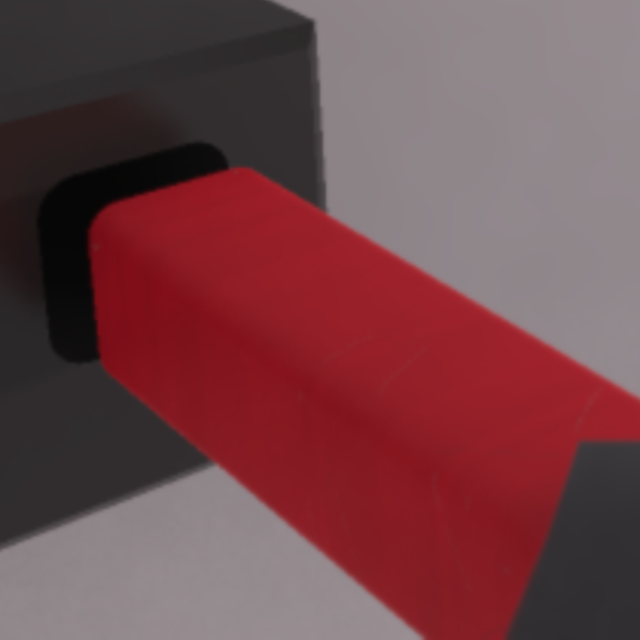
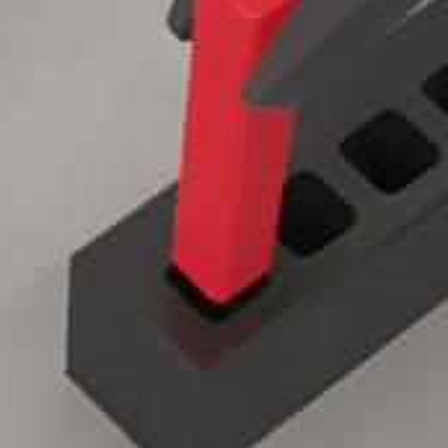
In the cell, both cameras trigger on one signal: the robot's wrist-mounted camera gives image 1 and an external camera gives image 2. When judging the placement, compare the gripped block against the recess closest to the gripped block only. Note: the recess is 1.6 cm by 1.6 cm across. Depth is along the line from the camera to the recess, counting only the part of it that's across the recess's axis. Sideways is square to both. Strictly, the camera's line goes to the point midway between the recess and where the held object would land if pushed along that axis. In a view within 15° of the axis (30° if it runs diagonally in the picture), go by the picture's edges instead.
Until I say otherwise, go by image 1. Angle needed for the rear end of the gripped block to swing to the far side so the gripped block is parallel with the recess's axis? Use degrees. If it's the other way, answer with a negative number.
0
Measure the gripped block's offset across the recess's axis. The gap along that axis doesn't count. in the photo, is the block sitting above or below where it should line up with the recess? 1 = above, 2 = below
1
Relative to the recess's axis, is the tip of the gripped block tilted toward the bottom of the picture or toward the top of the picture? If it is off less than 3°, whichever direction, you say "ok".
ok
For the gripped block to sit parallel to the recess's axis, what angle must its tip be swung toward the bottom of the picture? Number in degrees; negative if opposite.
0
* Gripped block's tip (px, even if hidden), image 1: (181, 269)
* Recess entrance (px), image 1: (141, 251)
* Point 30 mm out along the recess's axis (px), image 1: (333, 393)
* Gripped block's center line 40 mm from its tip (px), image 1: (479, 479)
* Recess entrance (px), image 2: (217, 277)
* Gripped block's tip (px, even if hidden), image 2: (221, 261)
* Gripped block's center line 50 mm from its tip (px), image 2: (241, 93)
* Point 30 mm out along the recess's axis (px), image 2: (230, 182)
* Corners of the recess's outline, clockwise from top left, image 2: (157, 272), (220, 227), (277, 282), (214, 328)
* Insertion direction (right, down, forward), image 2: [-0.03, 0.40, 0.92]
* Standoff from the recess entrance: 6.4 mm
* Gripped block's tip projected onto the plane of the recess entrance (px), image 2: (218, 280)
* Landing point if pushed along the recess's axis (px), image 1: (145, 242)
